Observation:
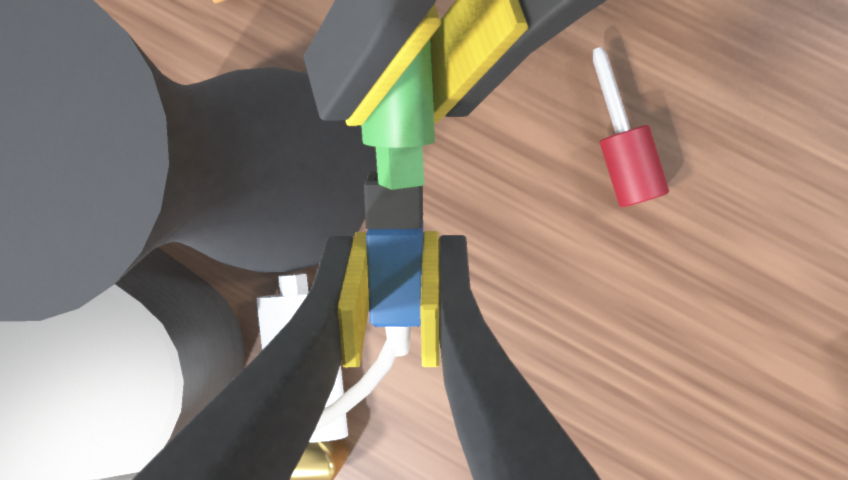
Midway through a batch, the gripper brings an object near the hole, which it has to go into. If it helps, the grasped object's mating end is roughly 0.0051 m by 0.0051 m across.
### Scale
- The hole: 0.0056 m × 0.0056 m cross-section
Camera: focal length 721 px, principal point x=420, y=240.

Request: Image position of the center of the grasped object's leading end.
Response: x=401, y=185

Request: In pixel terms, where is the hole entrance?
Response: x=393, y=175

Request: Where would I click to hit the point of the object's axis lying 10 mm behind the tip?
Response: x=396, y=115

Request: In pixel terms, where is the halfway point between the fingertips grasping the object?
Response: x=384, y=93

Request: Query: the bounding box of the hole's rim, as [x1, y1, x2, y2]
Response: [374, 171, 412, 180]

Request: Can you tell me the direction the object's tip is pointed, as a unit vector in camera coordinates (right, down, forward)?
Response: [0.06, 0.97, 0.25]

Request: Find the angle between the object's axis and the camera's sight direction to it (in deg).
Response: 80

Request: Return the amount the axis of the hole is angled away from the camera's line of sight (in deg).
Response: 78

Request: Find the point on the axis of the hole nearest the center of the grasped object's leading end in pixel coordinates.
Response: x=393, y=173

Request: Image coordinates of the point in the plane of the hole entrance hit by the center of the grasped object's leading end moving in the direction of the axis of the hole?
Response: x=401, y=187

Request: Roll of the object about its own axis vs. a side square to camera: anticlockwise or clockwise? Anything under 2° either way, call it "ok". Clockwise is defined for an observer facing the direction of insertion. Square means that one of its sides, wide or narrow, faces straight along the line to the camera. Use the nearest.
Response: Anticlockwise

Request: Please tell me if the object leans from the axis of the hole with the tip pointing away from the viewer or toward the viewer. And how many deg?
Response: 3° toward

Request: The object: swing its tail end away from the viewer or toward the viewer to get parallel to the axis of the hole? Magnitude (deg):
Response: 3° toward

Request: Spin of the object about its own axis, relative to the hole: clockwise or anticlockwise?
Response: Anticlockwise

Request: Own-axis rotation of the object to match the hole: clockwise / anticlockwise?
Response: Clockwise

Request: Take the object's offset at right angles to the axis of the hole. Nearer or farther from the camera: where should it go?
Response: farther

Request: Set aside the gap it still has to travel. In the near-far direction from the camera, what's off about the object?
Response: It's too near the camera.
